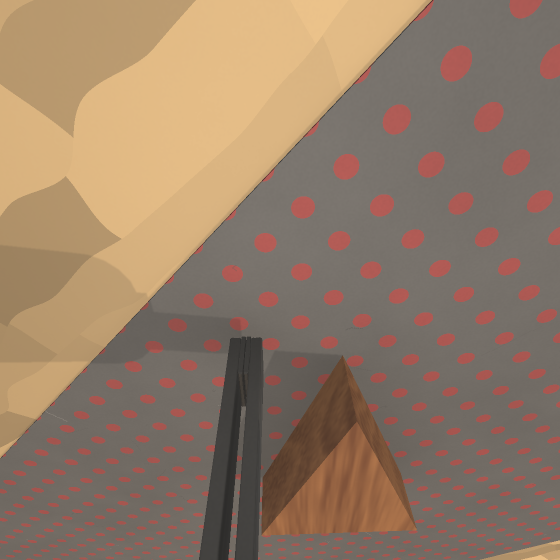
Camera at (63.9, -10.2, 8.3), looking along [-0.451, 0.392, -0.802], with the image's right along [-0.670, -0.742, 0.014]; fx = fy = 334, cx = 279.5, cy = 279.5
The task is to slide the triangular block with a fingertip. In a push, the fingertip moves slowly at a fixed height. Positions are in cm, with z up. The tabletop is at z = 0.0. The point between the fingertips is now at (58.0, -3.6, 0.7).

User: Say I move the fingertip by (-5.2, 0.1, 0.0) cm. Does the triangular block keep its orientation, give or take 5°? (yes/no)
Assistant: no
